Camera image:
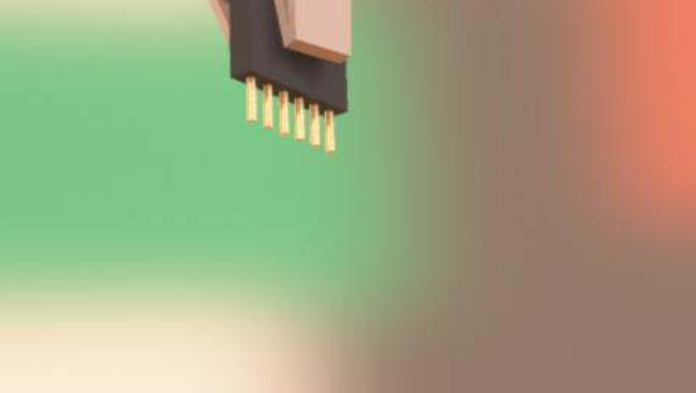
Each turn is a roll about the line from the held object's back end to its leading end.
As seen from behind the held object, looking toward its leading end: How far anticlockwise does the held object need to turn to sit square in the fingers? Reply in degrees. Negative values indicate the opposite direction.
-9
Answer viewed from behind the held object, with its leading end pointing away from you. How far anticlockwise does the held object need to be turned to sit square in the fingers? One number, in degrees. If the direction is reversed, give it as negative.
-9
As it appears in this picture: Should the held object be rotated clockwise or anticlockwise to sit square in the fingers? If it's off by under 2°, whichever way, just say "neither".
Anticlockwise
